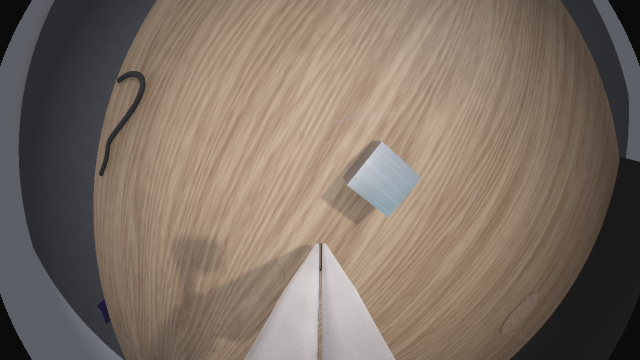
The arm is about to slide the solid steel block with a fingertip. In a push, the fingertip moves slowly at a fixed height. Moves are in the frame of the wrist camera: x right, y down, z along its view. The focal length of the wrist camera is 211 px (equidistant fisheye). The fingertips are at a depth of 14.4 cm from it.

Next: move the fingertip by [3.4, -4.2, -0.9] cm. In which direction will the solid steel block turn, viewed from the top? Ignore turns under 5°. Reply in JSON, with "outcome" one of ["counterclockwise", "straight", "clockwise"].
{"outcome": "straight"}

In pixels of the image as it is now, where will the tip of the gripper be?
[372, 190]

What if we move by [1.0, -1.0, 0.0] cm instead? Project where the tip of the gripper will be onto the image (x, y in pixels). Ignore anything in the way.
[335, 235]

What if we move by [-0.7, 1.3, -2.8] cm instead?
[309, 283]
